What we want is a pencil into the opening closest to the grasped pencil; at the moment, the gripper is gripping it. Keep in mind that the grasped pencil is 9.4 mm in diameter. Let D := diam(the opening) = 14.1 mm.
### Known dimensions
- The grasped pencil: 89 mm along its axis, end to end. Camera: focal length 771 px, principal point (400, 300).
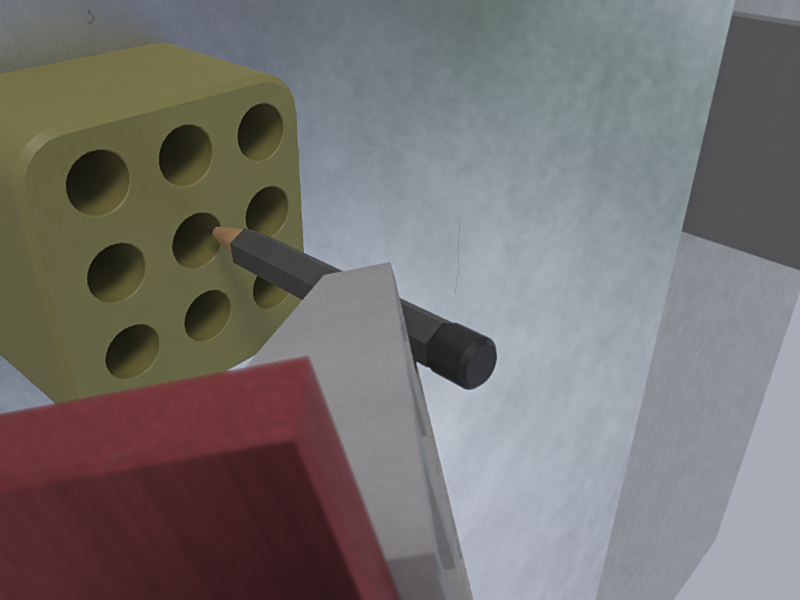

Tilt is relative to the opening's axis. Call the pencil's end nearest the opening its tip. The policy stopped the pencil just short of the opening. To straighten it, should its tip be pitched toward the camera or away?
Its tip should be pitched toward the camera.
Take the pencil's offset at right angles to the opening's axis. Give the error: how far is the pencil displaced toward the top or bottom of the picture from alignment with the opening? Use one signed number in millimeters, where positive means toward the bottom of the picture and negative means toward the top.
-3.9 mm
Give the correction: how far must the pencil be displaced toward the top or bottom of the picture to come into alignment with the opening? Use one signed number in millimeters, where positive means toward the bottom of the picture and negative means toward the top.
+3.9 mm
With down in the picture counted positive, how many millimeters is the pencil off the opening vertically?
-3.9 mm
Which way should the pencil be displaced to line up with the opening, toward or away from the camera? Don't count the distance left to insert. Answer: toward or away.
toward
